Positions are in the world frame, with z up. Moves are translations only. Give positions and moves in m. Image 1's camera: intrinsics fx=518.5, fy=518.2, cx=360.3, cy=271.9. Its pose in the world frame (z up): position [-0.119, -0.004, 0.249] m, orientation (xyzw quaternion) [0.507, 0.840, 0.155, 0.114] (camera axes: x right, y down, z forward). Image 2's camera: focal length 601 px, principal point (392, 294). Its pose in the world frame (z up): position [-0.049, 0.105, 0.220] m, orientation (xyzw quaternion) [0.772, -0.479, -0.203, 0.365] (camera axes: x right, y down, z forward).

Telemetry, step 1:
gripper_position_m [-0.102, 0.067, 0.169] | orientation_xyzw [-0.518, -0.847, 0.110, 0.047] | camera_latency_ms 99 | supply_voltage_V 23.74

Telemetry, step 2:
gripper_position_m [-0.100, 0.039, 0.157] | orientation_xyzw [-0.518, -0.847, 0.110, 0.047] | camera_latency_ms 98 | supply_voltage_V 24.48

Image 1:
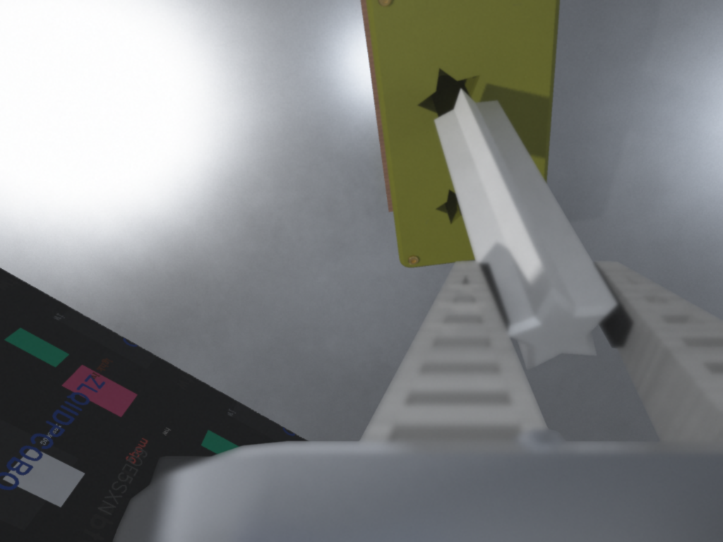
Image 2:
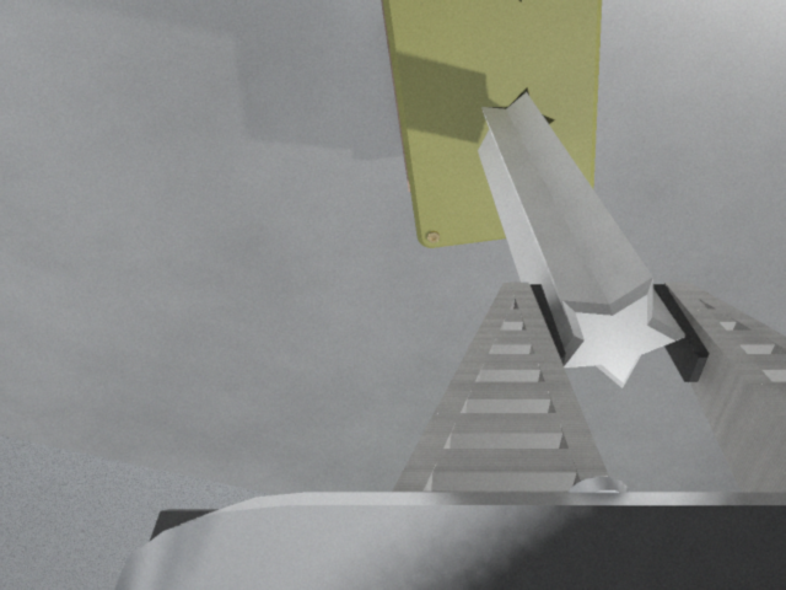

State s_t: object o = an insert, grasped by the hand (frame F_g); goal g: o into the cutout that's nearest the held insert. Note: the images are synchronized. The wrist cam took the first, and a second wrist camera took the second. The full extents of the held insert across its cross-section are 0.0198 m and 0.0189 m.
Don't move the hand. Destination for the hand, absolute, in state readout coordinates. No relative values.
[-0.100, 0.039, 0.157]
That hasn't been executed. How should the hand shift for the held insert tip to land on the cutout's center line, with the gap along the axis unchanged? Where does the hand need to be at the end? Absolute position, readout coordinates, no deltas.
[-0.101, 0.035, 0.158]
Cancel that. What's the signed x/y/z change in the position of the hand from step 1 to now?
[0.002, -0.028, -0.012]
